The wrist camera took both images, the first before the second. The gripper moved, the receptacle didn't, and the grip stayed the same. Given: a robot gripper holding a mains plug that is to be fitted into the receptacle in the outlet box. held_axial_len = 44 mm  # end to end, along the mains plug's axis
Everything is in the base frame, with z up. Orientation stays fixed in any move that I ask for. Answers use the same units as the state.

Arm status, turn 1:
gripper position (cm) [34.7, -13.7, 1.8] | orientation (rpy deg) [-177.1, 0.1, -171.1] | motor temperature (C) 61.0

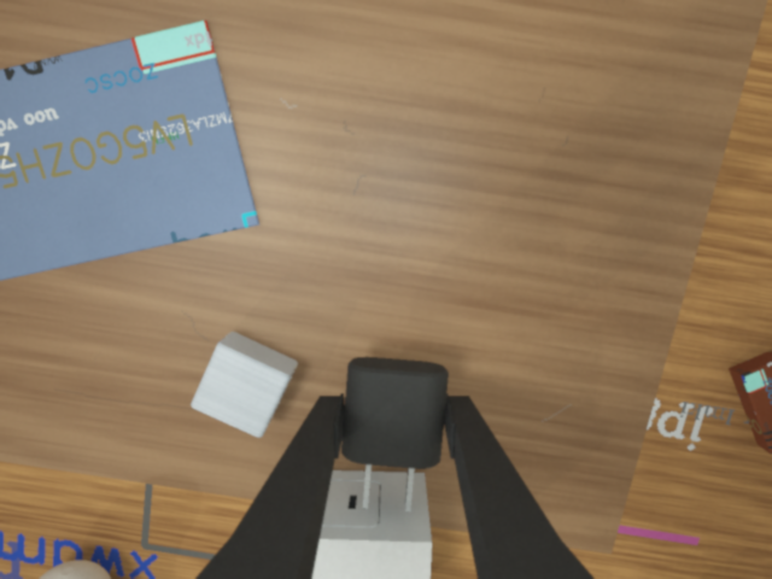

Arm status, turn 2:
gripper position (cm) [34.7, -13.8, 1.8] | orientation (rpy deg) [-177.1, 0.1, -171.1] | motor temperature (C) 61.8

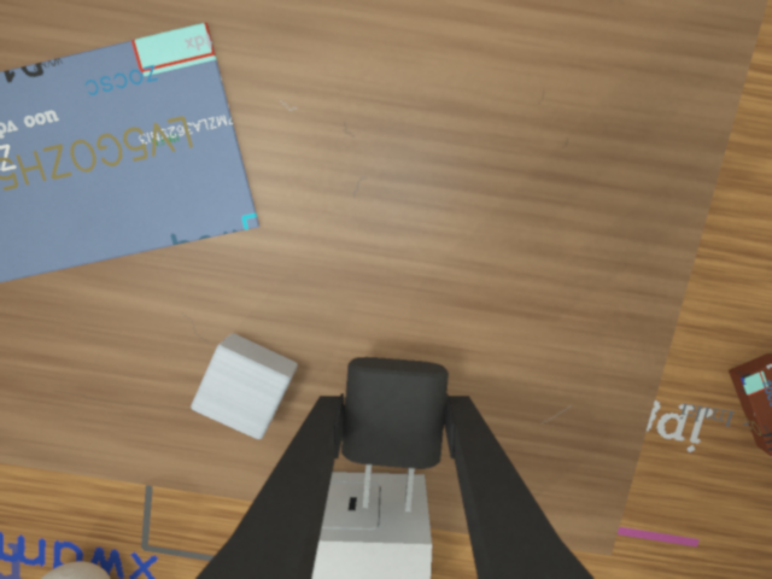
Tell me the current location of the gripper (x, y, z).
[34.7, -13.8, 1.8]
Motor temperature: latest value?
61.8 C
